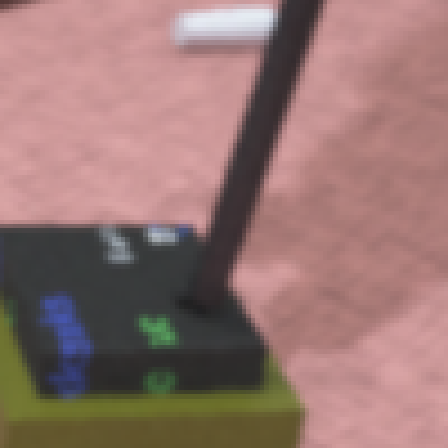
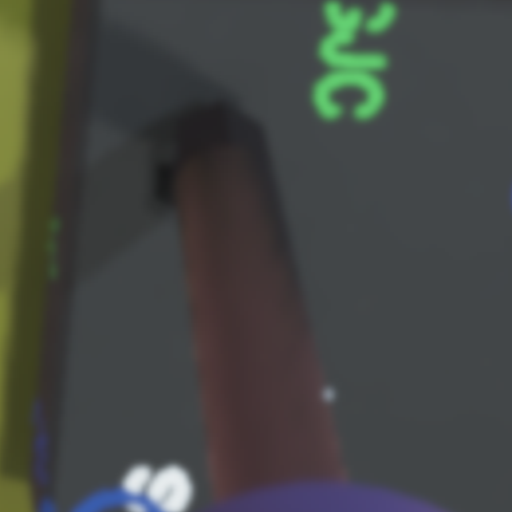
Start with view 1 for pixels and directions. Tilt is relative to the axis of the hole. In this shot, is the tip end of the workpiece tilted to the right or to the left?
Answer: It's tilted to the left.
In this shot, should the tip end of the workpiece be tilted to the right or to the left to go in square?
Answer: It should be tilted to the right.
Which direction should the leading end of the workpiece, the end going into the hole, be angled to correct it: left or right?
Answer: right
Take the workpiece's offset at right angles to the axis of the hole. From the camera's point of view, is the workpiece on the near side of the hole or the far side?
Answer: The near side.
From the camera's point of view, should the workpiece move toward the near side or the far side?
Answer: Toward the far side.
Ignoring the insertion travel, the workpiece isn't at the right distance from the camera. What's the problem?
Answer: It's too close to the camera.
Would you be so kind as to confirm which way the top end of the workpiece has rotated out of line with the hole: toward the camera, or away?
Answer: Toward
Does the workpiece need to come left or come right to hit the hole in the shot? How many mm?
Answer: Left, 2 mm
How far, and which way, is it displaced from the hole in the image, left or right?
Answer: 2 mm right
